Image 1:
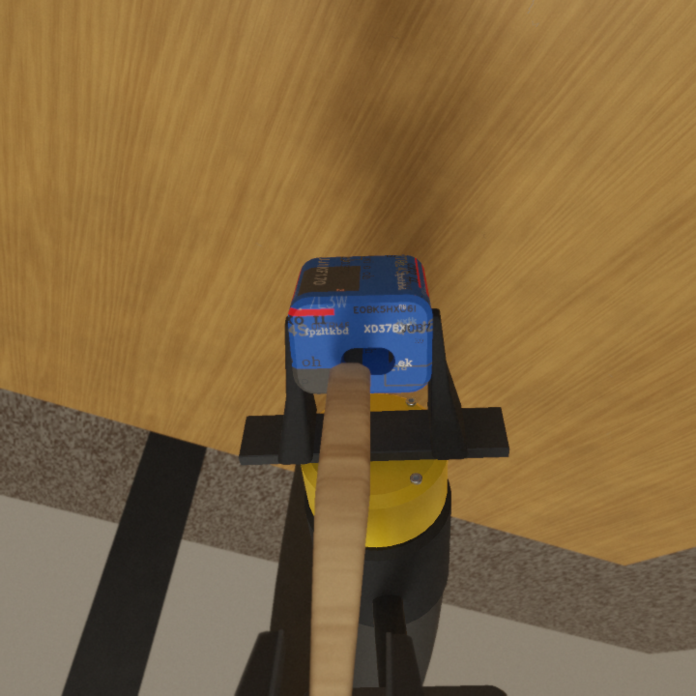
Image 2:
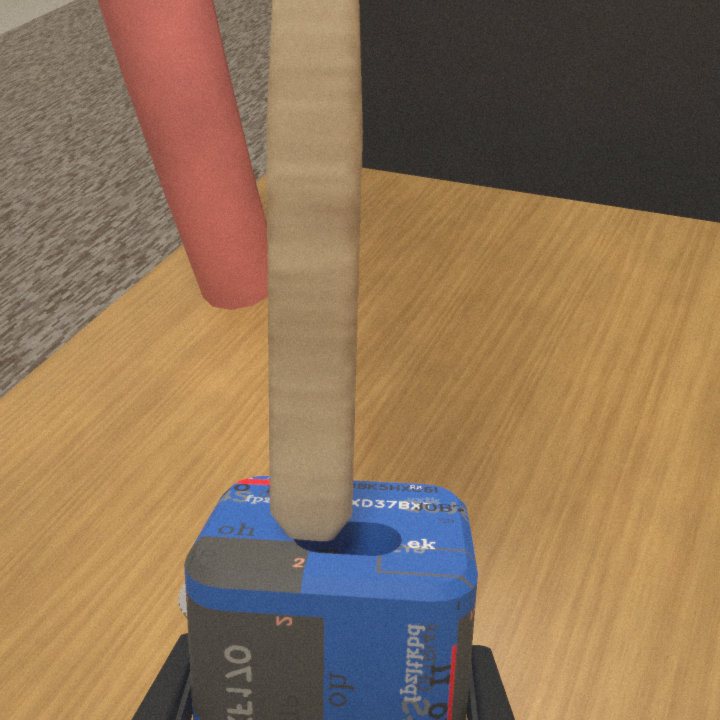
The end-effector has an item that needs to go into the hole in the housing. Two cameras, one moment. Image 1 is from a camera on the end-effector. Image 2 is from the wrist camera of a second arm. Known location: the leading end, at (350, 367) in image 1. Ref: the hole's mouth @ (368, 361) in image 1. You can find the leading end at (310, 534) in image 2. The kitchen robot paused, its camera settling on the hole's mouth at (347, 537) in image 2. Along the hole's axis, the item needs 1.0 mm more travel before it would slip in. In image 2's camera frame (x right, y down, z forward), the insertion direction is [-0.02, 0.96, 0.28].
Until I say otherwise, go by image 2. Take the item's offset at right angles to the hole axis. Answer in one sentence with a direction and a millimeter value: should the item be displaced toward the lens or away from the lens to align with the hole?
It should be displaced 0.8 mm away from the lens.
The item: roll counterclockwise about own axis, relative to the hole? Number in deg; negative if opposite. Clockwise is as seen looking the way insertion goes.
-1
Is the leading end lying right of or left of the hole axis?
left
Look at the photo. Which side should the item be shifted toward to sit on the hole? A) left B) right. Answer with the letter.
B
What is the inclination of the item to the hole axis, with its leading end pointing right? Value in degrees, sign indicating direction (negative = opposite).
0
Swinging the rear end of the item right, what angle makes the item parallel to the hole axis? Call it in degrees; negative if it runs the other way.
0
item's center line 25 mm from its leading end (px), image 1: (347, 410)
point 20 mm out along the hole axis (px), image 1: (367, 395)
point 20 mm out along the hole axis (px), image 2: (349, 420)
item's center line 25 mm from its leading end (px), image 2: (312, 384)
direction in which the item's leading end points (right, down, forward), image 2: [-0.03, 0.96, 0.27]
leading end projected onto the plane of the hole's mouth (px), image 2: (310, 539)
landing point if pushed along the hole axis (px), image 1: (350, 366)
